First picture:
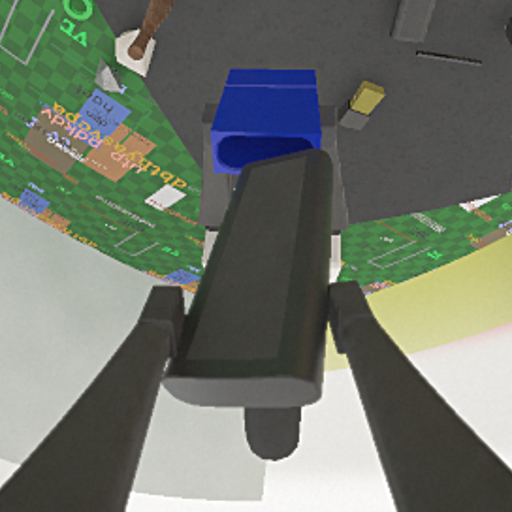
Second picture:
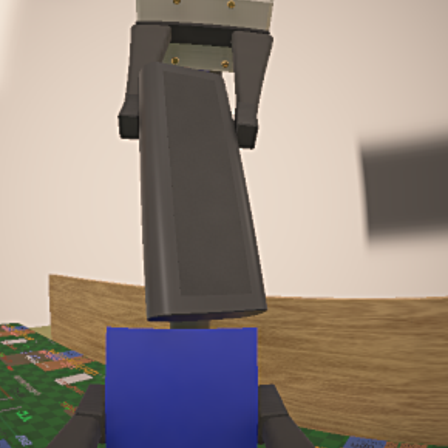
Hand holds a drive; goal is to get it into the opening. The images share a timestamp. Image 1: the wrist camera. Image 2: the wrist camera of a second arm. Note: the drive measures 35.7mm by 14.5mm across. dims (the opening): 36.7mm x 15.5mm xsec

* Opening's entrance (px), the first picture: (265, 154)
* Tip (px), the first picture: (286, 171)
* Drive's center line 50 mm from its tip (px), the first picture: (267, 264)
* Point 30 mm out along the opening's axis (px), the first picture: (260, 208)
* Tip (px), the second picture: (209, 317)
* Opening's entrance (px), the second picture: (181, 329)
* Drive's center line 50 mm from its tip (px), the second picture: (192, 167)
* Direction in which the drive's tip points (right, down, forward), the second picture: [0.09, 0.89, -0.45]
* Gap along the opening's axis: 3.4 mm
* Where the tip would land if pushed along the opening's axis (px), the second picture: (209, 328)
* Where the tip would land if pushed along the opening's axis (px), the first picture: (286, 166)

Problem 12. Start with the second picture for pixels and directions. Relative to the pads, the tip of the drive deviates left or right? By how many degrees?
Right, 10°

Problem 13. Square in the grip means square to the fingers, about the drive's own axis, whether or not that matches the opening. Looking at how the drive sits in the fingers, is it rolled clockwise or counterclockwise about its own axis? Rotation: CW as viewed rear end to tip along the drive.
Counterclockwise

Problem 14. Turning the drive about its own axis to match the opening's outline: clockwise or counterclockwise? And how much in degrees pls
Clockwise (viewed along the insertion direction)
Clockwise, 20°

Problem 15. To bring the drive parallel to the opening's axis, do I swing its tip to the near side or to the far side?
Far side

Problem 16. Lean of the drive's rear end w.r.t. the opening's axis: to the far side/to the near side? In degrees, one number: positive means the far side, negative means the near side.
5

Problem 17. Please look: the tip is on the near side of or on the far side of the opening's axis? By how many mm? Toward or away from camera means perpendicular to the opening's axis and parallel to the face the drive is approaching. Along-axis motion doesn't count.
Near side, 5.0 mm

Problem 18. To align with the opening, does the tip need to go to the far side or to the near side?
Far side

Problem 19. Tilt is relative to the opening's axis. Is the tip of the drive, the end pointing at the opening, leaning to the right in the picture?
Yes
